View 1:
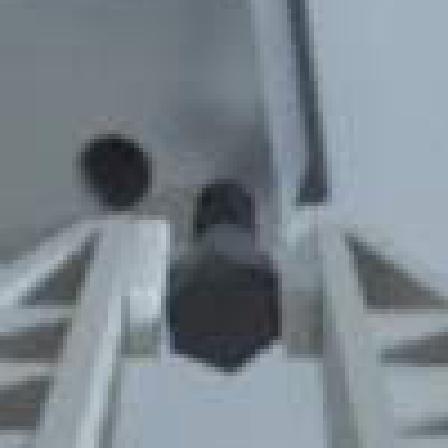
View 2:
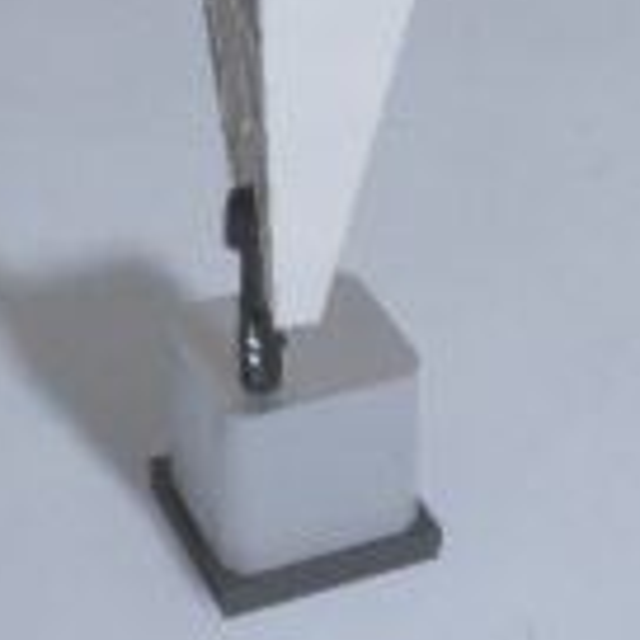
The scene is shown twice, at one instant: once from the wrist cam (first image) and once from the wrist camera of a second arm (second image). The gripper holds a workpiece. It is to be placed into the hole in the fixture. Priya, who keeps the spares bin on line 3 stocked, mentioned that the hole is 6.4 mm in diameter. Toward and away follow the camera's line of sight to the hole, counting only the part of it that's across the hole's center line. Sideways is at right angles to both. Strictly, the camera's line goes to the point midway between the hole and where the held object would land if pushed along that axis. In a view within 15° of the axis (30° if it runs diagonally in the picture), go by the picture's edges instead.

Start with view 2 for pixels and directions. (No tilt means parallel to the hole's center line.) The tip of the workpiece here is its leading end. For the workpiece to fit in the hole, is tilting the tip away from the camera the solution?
No
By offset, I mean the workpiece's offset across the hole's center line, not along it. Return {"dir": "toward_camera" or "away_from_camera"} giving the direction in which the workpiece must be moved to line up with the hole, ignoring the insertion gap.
{"dir": "away_from_camera"}
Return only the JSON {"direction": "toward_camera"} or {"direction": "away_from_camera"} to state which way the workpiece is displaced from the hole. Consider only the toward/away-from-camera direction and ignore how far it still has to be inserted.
{"direction": "toward_camera"}
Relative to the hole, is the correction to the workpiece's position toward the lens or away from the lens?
Away from the lens
